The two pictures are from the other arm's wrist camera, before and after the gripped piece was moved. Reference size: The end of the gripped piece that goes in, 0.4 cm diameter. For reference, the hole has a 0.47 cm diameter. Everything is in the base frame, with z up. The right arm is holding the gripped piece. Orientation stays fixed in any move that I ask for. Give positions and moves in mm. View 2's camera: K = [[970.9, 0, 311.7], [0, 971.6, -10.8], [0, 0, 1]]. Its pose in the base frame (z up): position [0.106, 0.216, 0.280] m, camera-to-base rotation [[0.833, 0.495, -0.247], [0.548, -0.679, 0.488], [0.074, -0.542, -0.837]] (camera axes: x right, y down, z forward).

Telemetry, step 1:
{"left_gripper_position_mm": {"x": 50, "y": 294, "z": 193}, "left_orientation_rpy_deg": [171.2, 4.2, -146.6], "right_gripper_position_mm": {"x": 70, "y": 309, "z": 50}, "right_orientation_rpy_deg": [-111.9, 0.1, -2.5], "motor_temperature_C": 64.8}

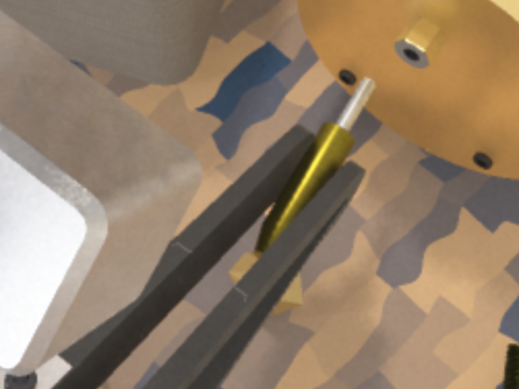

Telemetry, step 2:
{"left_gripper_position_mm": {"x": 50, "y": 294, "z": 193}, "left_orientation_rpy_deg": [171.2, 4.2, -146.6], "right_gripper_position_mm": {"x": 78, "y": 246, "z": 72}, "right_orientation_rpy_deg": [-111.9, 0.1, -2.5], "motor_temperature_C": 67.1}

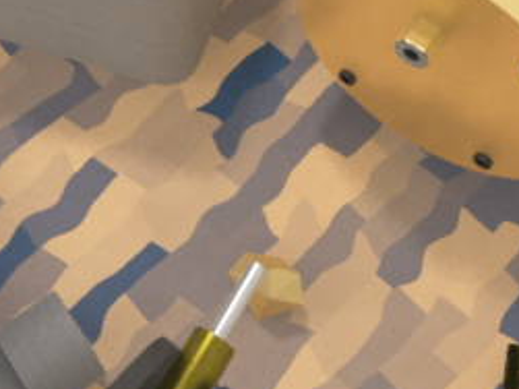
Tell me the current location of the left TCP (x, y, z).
{"x": 50, "y": 294, "z": 193}
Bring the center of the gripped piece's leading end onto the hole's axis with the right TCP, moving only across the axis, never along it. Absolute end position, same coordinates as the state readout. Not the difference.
{"x": 78, "y": 246, "z": 67}
